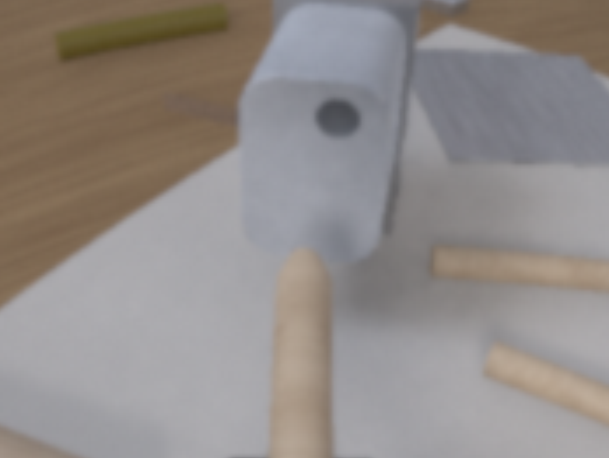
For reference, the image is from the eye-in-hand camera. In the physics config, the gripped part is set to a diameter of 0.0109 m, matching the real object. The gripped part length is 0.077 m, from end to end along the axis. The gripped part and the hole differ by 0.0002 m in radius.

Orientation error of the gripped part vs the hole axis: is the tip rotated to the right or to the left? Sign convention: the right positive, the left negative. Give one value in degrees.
-9.9

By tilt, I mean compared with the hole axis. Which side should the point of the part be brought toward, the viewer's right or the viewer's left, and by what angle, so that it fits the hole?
The viewer's right, 9.9°

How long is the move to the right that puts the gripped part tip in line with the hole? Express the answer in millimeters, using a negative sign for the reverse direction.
-2

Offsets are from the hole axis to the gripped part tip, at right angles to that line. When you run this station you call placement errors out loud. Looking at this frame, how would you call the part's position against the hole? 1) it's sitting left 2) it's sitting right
2

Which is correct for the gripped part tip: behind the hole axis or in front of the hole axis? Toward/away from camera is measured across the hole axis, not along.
Behind

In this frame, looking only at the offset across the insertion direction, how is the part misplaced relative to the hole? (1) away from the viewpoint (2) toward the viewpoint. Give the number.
1

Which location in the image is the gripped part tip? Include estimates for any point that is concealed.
(304, 259)

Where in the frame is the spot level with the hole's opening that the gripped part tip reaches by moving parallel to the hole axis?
(339, 137)

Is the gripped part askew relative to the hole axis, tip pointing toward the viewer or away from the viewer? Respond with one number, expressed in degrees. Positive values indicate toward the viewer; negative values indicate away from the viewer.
5.0

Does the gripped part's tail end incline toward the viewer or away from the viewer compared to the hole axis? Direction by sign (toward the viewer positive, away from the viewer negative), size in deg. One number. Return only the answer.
-5.0

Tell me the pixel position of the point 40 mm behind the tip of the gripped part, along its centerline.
(301, 421)

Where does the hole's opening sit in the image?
(337, 118)
